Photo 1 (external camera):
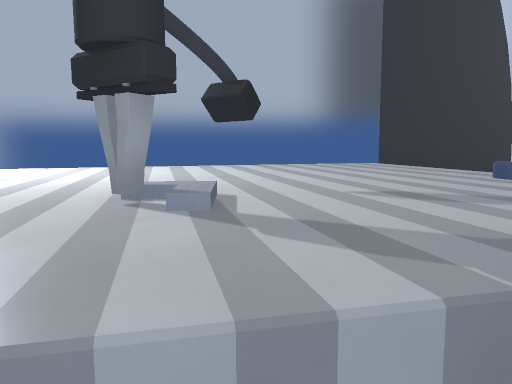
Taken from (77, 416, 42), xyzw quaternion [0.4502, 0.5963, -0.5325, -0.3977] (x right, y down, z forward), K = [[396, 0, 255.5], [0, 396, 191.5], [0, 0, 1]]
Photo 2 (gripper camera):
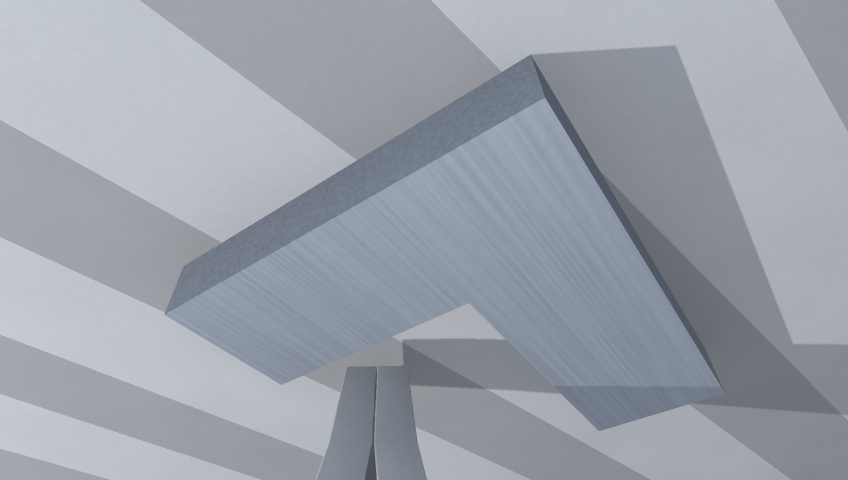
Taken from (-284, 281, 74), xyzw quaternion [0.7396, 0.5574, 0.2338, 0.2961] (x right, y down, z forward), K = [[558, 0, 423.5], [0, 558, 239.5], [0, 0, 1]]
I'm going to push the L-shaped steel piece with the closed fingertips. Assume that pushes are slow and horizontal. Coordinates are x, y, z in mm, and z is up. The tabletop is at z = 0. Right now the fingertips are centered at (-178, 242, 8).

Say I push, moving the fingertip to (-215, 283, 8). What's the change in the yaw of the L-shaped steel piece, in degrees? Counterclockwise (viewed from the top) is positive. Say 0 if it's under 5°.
0

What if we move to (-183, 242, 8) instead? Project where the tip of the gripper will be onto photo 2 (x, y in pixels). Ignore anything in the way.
(372, 378)

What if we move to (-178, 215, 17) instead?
(262, 446)

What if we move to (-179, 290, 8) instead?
(595, 350)
